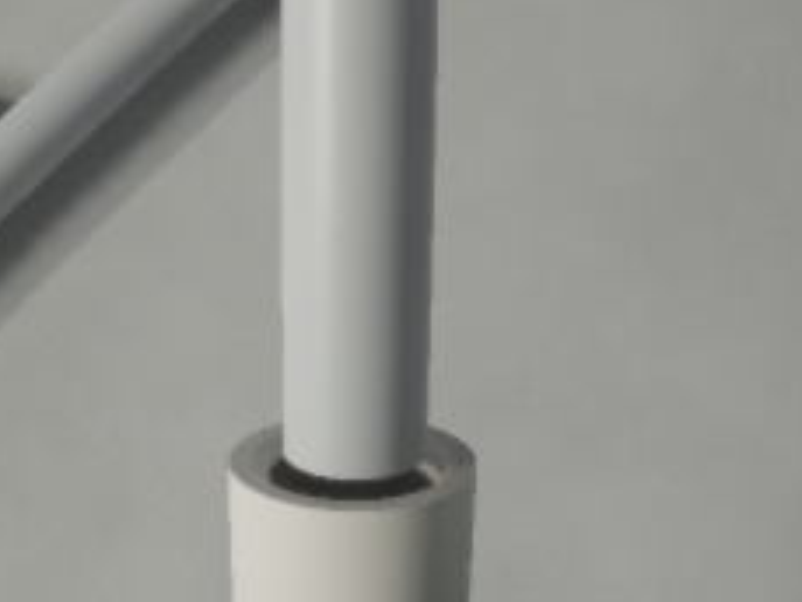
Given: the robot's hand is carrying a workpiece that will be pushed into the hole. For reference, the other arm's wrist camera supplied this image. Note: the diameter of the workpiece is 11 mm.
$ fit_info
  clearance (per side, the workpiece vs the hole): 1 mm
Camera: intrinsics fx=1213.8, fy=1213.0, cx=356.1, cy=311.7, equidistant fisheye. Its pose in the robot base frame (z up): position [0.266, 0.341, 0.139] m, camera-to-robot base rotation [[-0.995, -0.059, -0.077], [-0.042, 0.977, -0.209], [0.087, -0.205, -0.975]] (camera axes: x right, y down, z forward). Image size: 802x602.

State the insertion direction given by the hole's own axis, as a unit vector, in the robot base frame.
[-0.07, 0.88, -0.46]
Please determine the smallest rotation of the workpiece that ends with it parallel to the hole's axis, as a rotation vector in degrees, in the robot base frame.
[0, 0, 0]
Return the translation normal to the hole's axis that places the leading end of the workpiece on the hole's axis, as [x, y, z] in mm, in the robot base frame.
[0.2, 0.3, 0.6]
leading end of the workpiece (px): [355, 450]
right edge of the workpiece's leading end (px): [426, 451]
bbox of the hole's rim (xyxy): [268, 428, 437, 493]
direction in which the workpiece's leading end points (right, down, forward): [-0.01, 0.96, 0.27]
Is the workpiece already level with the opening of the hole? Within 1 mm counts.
yes
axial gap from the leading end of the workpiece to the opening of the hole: 0.4 mm
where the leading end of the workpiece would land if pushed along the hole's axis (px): [355, 455]
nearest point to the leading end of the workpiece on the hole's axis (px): [352, 454]
